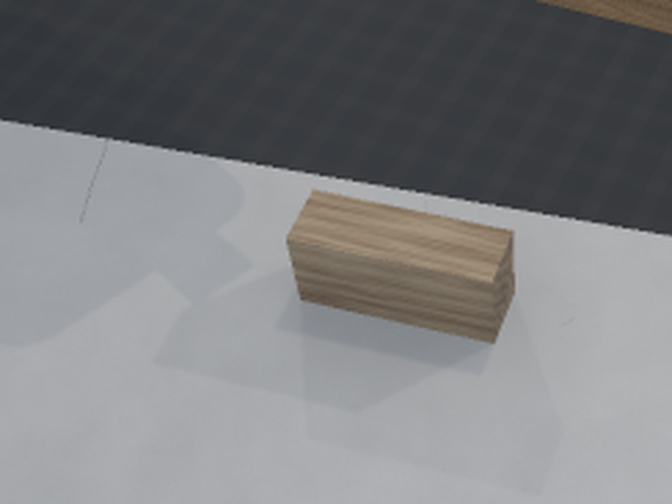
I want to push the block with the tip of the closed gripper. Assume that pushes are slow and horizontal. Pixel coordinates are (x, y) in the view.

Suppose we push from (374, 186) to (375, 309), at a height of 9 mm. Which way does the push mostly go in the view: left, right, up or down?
down

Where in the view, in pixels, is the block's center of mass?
(403, 266)

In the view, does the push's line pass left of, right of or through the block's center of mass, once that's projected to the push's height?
Left of it

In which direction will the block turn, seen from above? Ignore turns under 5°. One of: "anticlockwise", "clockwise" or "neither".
anticlockwise
